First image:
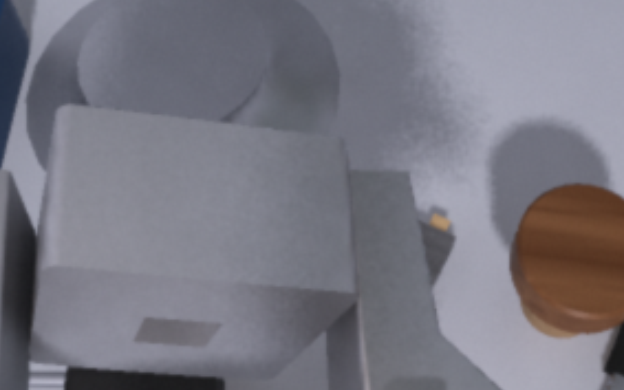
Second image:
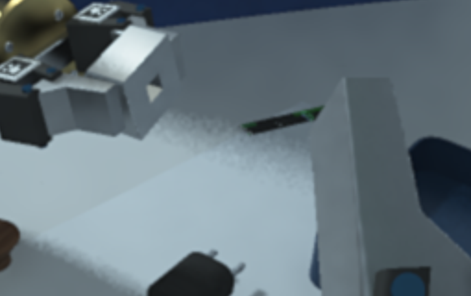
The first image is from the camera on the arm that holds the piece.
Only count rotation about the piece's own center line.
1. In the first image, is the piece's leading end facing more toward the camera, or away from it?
Away
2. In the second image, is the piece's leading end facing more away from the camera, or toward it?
Toward
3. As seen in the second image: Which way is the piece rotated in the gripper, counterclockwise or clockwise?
Counterclockwise
